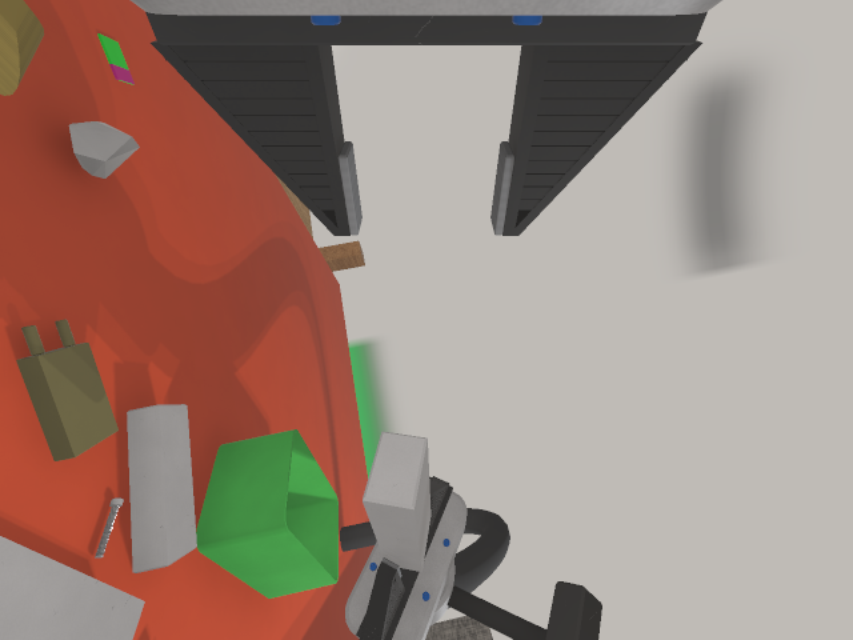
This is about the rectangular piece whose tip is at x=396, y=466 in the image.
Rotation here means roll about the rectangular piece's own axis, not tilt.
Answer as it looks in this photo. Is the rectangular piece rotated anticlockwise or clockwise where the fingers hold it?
anticlockwise

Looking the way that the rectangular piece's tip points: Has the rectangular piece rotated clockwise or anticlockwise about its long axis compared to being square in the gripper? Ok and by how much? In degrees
clockwise, 15 deg

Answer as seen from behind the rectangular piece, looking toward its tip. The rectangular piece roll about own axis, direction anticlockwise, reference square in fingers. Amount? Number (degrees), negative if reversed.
-15
